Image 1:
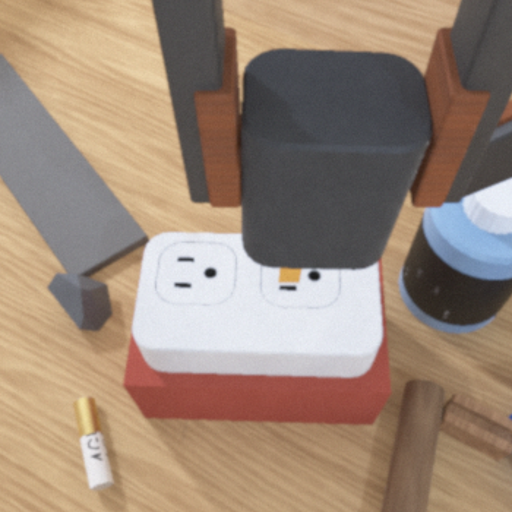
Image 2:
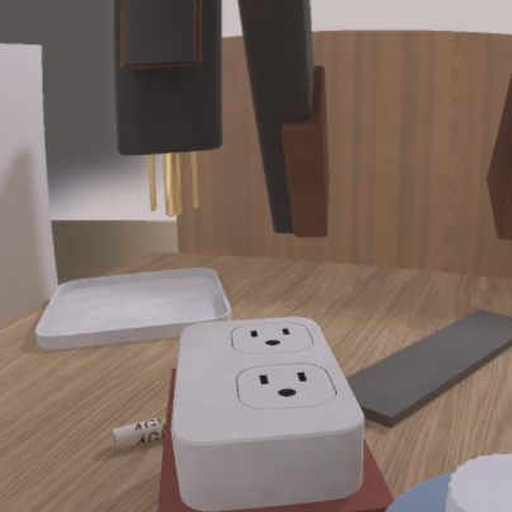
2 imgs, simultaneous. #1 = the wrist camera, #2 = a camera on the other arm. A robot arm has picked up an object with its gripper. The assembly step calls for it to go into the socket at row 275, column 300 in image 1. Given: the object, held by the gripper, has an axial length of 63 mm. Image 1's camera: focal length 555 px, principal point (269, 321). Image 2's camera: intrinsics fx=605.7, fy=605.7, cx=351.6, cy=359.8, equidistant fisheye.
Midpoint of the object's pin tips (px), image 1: (305, 263)
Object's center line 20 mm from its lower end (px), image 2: (171, 142)
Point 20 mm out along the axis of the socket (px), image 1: (302, 248)

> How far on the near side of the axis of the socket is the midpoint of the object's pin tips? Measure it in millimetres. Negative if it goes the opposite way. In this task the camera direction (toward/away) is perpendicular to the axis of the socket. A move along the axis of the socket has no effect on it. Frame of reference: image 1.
31

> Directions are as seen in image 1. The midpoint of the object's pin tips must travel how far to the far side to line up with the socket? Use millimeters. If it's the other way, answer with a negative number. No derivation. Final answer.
31
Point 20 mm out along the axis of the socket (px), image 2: (283, 326)

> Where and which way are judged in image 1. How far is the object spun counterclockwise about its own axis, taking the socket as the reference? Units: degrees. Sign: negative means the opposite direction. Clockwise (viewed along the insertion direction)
2

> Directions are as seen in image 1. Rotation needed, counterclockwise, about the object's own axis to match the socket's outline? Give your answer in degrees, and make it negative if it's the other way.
-2
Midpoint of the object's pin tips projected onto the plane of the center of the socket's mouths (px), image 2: (188, 390)
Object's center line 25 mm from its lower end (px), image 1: (315, 212)

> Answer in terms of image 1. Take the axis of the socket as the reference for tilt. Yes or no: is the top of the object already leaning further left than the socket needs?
no

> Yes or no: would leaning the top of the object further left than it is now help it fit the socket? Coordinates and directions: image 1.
yes
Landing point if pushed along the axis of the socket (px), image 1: (296, 343)
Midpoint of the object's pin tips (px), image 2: (174, 210)
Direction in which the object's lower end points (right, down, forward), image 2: [-0.02, 0.90, 0.43]
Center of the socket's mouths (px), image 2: (284, 384)
